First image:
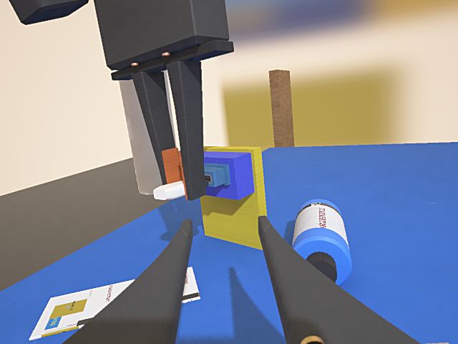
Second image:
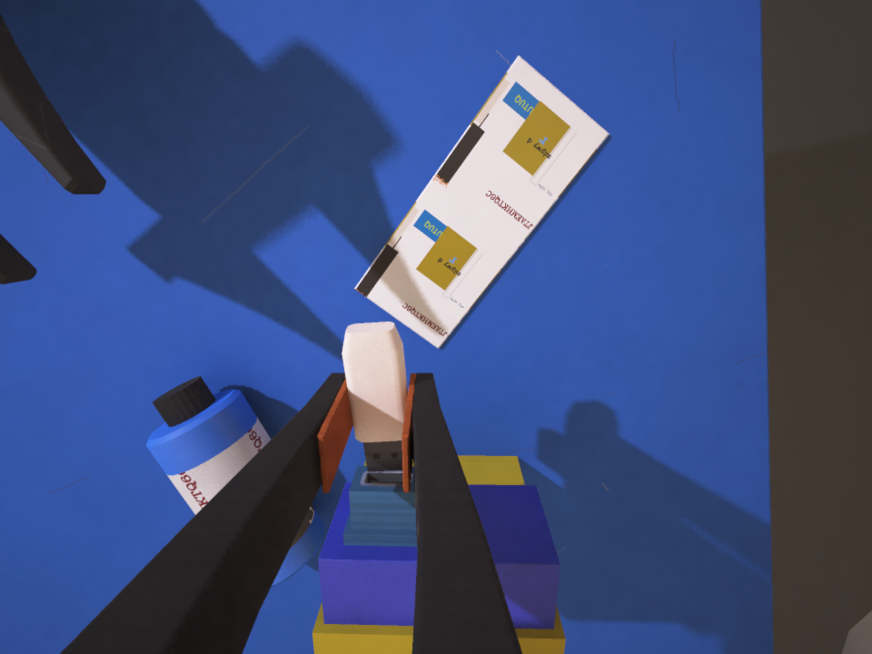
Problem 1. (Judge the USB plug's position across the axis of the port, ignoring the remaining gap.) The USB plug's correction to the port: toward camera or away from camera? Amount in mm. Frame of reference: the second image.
Toward camera, 2.5 mm.
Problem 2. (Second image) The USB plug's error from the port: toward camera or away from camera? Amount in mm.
Away from camera, 2.5 mm.
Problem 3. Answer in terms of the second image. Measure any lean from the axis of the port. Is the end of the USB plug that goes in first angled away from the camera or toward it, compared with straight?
away
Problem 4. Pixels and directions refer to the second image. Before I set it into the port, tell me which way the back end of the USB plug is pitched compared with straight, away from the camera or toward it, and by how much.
Toward the camera by 4°
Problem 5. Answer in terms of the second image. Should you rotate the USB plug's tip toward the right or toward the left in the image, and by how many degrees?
Toward the left, 4°
